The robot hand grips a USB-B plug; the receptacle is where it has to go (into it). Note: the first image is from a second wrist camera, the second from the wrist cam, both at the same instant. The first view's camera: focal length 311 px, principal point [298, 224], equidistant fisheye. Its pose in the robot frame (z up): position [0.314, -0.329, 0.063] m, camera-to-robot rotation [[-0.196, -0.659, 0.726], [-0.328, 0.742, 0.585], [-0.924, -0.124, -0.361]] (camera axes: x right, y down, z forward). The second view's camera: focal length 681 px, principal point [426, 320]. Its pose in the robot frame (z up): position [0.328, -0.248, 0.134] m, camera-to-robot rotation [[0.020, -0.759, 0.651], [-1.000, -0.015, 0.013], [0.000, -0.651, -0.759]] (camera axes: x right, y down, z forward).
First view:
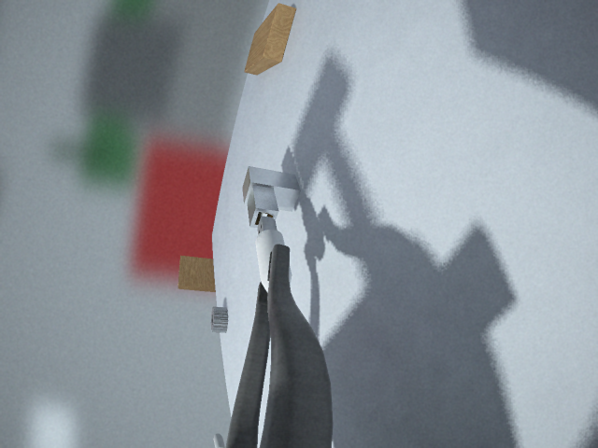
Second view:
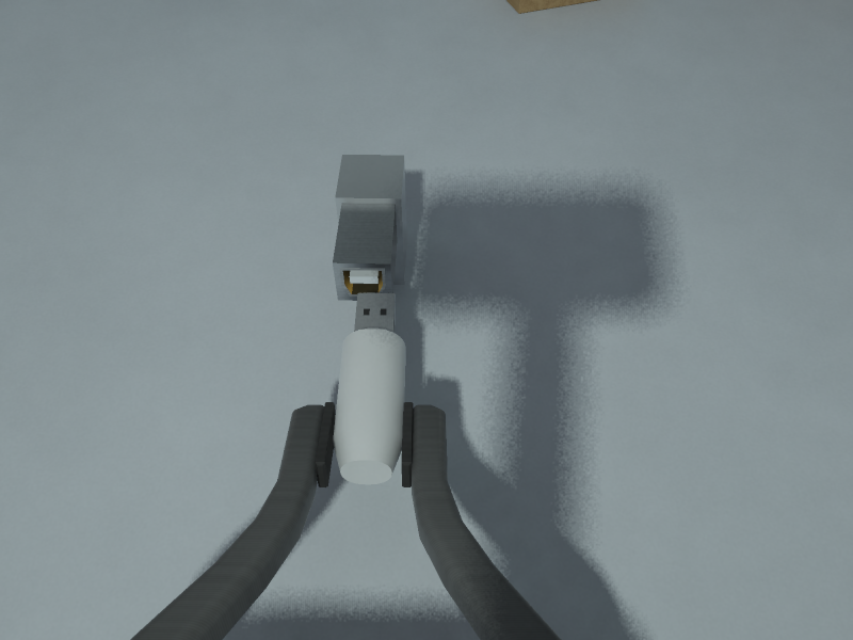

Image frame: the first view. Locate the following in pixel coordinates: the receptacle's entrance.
[264, 219]
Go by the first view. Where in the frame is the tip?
[266, 222]
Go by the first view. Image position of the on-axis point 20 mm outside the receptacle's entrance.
[269, 246]
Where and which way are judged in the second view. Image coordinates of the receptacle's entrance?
[363, 282]
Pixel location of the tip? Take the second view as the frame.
[377, 303]
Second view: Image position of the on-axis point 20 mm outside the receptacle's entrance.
[355, 352]
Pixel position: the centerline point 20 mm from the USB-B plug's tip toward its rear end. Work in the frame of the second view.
[372, 377]
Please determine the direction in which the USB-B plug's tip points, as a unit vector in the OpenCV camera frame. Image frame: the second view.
[0.00, -0.75, 0.66]
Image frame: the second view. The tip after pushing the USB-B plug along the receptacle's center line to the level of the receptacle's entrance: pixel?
[379, 280]
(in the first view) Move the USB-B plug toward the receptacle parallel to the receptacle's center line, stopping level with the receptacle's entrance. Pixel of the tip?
[264, 213]
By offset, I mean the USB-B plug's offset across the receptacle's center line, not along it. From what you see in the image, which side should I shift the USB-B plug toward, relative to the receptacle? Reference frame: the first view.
The left
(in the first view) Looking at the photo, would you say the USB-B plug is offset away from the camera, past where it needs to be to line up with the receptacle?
No
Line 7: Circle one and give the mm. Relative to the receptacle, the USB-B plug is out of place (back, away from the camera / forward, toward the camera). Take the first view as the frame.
Forward, toward the camera, 3.6 mm
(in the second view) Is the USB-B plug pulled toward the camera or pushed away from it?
pulled
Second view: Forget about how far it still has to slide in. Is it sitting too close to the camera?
Yes
